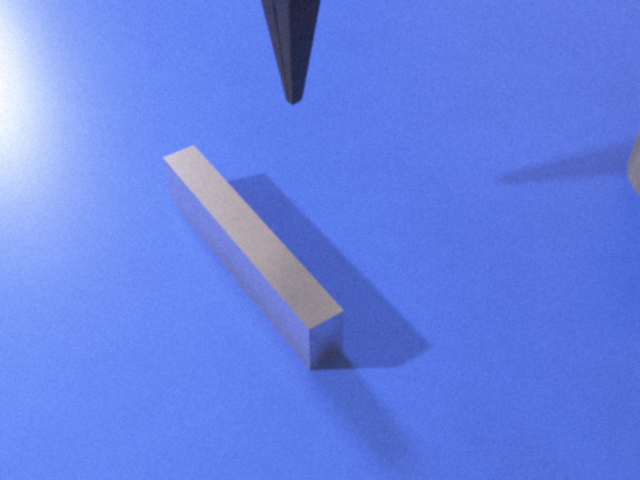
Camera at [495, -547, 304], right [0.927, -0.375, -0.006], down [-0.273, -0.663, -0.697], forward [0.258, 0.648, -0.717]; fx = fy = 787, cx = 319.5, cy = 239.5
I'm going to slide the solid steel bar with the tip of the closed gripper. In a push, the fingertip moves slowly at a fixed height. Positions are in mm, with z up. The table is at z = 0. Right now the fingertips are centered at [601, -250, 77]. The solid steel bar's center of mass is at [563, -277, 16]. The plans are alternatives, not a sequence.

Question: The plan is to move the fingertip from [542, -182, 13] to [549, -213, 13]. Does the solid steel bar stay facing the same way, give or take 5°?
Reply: Yes

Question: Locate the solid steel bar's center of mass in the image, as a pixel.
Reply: [246, 248]

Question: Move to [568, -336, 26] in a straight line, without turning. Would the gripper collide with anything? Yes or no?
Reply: Yes
